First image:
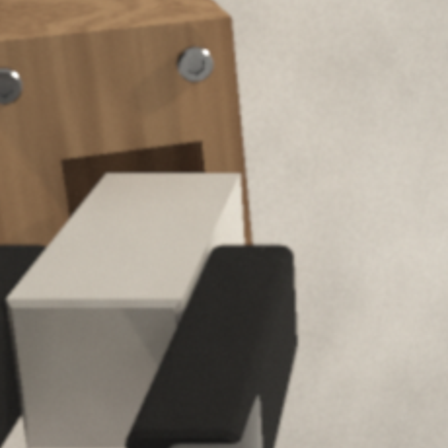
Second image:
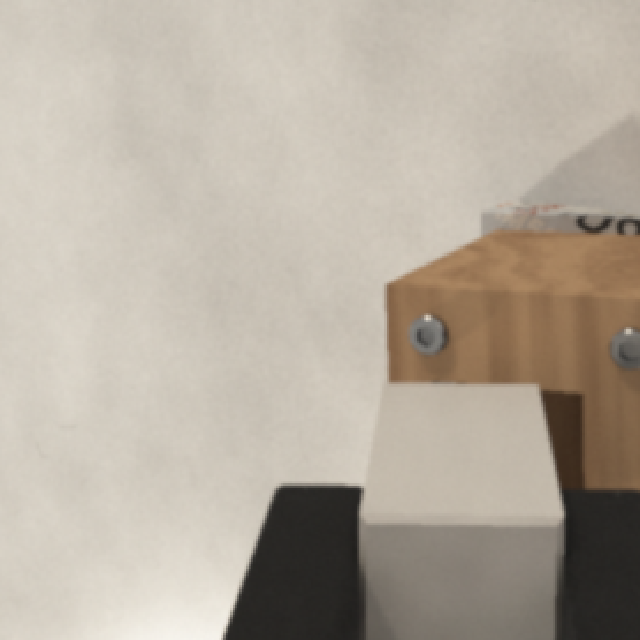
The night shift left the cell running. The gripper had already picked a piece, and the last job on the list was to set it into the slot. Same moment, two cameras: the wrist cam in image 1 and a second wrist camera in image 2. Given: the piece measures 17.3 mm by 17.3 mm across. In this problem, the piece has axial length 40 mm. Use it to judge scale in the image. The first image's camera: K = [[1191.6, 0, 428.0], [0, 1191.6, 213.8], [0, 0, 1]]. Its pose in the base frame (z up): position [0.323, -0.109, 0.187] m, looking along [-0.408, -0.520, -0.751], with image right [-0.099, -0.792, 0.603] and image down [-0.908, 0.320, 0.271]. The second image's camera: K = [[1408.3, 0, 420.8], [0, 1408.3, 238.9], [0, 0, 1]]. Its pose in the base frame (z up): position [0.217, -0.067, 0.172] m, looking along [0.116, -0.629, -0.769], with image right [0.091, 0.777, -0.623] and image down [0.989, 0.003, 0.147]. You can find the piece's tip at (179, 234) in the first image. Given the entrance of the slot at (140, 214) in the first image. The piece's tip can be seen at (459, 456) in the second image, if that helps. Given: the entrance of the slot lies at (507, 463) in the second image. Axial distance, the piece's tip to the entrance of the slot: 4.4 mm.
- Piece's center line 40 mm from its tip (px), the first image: (100, 379)
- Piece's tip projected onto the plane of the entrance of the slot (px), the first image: (173, 223)
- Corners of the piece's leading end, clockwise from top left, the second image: (389, 386), (532, 388), (529, 524), (388, 521)
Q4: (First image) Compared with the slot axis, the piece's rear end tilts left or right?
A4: Left
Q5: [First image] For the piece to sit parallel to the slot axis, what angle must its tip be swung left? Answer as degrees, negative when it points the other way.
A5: +19
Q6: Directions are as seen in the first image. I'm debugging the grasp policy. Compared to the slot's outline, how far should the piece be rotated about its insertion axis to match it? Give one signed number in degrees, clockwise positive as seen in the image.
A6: -2°
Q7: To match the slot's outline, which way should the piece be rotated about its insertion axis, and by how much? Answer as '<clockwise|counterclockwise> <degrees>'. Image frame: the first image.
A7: counterclockwise 2
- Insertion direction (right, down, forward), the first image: [-0.35, -0.33, 0.88]
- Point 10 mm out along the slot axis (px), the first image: (151, 240)
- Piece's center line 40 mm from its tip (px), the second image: (460, 613)
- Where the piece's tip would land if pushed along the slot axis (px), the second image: (472, 444)
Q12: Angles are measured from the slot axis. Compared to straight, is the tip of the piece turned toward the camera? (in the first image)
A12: No
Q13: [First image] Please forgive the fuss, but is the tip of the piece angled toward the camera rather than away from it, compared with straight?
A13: No
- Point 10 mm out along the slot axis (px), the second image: (478, 492)
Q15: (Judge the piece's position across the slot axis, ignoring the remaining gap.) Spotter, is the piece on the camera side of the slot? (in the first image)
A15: No
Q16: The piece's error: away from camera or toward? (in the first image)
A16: Away from the camera.
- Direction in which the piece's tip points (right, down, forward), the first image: [0.00, -0.35, 0.94]
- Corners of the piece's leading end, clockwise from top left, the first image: (112, 176), (236, 176), (243, 289), (123, 289)
